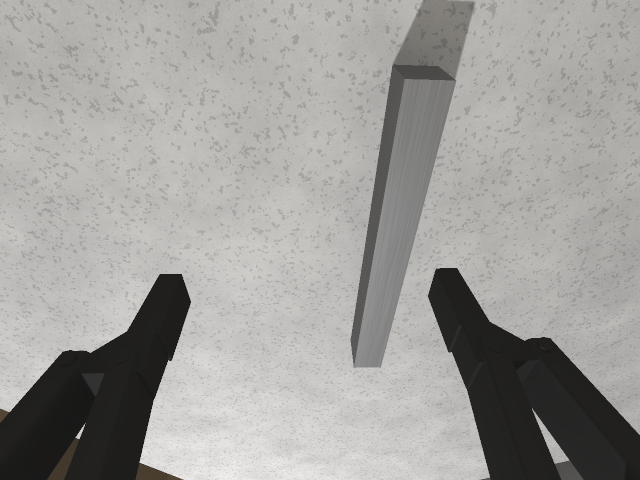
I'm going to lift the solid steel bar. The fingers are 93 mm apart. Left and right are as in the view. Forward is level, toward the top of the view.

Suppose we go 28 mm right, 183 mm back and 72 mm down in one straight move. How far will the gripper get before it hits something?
All the way
